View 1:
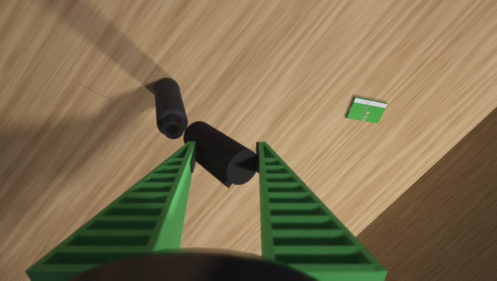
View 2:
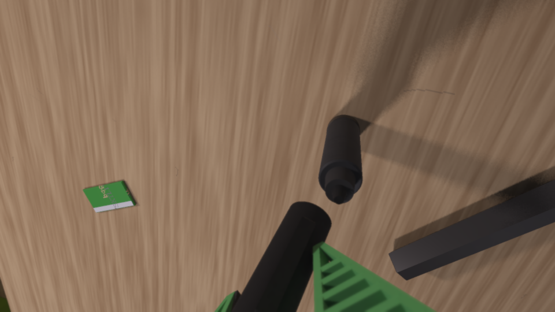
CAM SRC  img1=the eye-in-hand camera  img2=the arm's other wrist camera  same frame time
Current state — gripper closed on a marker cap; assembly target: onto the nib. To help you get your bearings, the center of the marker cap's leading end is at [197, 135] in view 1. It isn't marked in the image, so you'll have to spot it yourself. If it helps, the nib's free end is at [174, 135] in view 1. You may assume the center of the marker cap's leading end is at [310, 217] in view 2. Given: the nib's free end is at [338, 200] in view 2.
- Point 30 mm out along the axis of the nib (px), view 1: [180, 171]
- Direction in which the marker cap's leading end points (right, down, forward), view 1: [-0.57, -0.33, 0.75]
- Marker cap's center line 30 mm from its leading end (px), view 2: [268, 303]
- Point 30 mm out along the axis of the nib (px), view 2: [334, 270]
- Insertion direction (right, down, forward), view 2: [0.20, -0.42, 0.89]
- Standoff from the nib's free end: 2.8 mm
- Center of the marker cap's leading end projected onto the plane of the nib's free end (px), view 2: [311, 212]
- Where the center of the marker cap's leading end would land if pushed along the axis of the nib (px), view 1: [196, 132]
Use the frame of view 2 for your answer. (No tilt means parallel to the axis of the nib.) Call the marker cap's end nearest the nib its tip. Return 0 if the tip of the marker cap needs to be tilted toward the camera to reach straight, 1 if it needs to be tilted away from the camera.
1
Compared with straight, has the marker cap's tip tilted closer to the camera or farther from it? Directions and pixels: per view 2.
Closer to the camera.
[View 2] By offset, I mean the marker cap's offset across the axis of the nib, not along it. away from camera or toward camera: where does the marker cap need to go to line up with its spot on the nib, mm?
toward camera, 6.0 mm
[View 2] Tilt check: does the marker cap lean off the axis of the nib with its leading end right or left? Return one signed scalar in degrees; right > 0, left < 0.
13
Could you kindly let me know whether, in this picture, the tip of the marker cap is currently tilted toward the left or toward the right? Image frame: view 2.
The tip is tilted toward the right.
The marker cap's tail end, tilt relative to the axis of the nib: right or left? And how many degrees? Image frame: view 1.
Right, 20 deg
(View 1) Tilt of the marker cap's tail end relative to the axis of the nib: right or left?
Right
